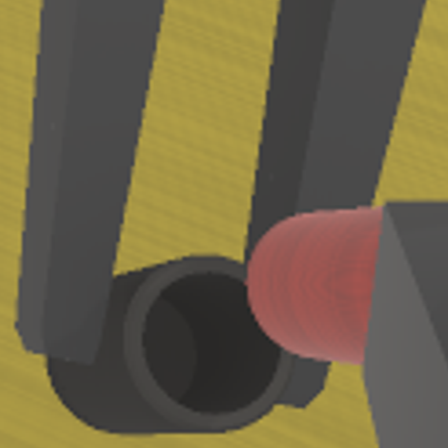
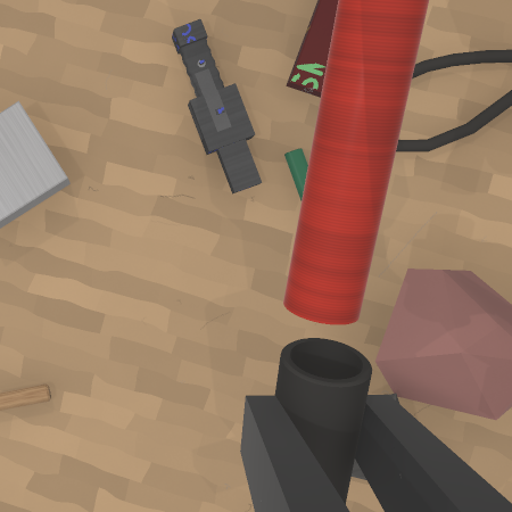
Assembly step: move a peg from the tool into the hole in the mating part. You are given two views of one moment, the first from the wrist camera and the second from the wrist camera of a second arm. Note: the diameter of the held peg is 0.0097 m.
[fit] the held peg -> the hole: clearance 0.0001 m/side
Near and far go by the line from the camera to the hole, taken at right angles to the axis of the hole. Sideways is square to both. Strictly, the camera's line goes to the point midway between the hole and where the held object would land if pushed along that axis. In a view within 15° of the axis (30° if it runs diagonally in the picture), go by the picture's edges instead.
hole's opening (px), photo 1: (211, 342)
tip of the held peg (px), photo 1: (319, 285)
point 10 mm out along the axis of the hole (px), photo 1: (253, 336)
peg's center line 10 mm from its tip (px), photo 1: (357, 286)
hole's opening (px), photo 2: (326, 359)
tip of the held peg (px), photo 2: (320, 308)
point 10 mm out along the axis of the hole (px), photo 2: (336, 298)
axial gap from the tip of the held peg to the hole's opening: 10.8 mm
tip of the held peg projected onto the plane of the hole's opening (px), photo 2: (309, 376)
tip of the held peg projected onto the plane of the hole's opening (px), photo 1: (269, 294)

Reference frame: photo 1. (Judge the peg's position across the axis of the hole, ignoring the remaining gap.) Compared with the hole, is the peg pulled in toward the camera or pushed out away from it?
Pushed out

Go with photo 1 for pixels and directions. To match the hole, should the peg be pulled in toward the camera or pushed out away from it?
Pulled in

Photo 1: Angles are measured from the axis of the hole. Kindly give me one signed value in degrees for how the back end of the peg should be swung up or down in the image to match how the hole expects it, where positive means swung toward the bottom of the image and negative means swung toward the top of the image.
-3.1°

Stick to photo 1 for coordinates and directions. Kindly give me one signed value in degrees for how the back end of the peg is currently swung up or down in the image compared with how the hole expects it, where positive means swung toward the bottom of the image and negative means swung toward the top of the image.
+3.1°

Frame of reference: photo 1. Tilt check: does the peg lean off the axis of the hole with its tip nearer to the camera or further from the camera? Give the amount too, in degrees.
5.5 degrees further

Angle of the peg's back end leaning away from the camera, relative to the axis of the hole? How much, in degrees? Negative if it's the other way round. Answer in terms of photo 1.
-5.5

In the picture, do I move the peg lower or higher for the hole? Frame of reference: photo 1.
Move it lower in the picture.

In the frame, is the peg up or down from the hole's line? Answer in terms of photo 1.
It's up from the line in the frame.

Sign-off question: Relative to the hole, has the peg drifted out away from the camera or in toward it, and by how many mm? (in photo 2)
In toward the camera, 5.3 mm

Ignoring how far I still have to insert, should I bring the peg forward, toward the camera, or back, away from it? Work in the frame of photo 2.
I should bring it back.

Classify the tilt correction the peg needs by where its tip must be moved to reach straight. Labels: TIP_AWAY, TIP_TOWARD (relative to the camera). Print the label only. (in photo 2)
TIP_AWAY
